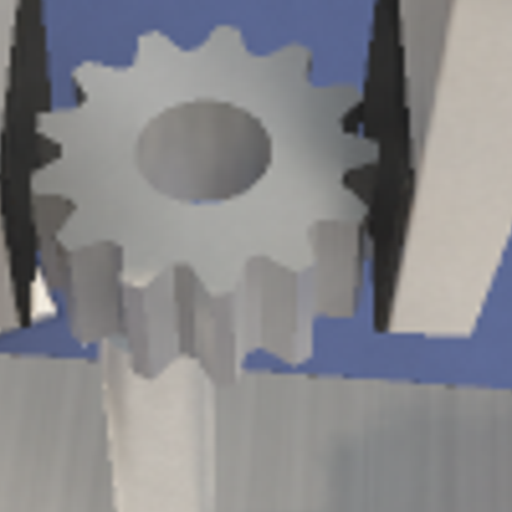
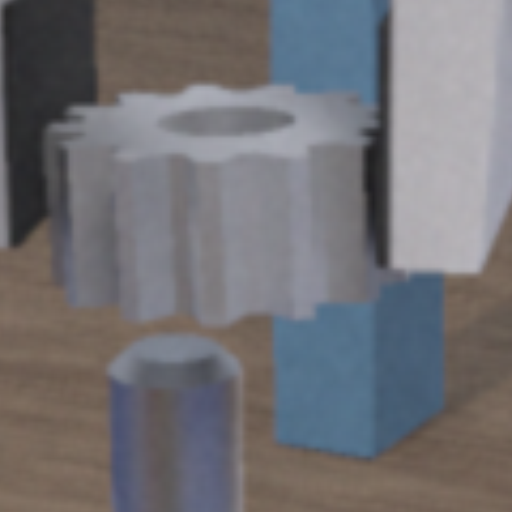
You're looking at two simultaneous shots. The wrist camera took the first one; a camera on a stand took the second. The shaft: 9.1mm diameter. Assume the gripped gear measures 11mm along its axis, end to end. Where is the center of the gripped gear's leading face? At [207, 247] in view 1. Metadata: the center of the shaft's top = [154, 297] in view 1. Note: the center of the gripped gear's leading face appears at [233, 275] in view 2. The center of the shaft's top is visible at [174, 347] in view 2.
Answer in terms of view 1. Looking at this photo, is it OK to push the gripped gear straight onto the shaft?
No. Move the gripped gear 4 mm left and 1 mm towards the camera. Then push it straight on.
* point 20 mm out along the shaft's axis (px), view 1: [147, 126]
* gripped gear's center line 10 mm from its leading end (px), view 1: [203, 159]
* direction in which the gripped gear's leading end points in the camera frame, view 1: [-0.01, 0.50, 0.87]
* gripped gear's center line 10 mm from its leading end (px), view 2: [227, 135]
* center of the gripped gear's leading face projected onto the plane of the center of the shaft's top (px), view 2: [234, 346]
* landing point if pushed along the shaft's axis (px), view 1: [207, 287]
